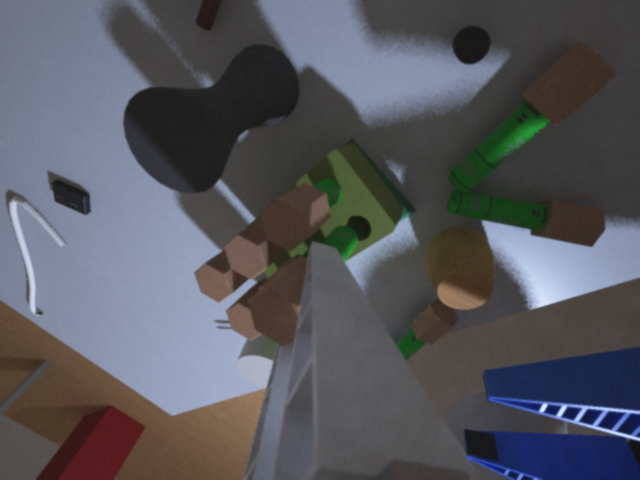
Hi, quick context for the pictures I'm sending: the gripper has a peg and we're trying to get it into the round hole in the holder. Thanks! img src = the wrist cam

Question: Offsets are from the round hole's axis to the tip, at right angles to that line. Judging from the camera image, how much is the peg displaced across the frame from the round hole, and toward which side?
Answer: 4 mm toward the left
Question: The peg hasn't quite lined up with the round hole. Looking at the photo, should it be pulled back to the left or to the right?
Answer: It should be pulled back to the right.
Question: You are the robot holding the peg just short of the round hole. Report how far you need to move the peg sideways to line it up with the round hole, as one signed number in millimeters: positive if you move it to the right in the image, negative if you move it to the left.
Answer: +4 mm
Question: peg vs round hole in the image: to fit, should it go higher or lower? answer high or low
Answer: high
